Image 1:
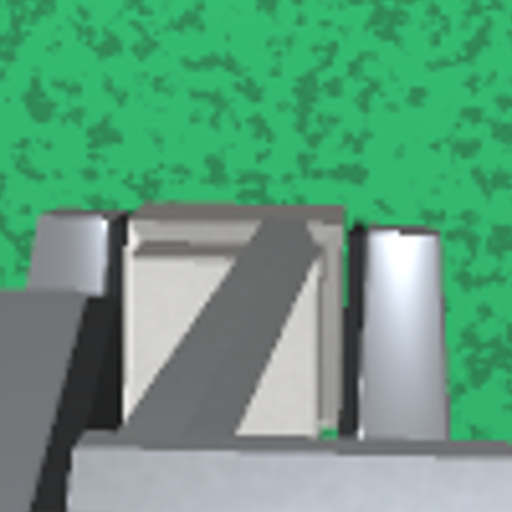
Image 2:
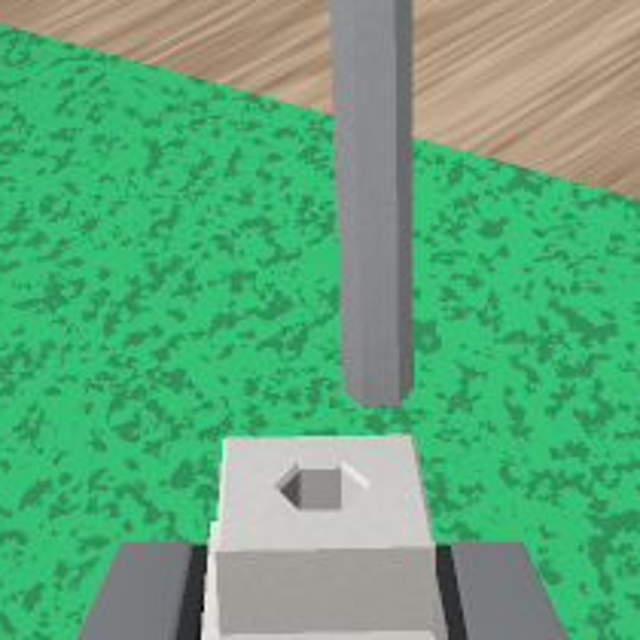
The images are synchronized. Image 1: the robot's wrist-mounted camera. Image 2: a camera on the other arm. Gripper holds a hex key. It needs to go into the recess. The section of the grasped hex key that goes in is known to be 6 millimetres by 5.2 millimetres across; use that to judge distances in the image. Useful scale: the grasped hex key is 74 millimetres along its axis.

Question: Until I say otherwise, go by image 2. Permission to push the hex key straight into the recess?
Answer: No. Swing the hex key's tail end 2° right, pivoting on its tip. Move the hex key 0.45 cm left and 0.93 cm toward the camera. Then push it straight in.
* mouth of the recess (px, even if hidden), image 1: [223, 348]
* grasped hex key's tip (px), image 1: [283, 247]
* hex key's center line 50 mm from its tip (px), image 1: [203, 389]
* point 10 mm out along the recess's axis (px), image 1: [213, 375]
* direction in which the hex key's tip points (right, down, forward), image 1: [0.04, 0.02, 1.00]
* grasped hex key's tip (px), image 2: [378, 393]
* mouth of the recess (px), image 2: [322, 485]
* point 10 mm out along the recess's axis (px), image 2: [322, 374]
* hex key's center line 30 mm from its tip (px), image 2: [371, 41]
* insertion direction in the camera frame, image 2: [0.00, 0.90, 0.43]
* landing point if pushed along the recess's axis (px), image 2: [377, 423]
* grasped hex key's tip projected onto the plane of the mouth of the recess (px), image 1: [285, 241]
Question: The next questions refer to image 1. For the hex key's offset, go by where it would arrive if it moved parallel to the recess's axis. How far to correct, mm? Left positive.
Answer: 5.2 mm
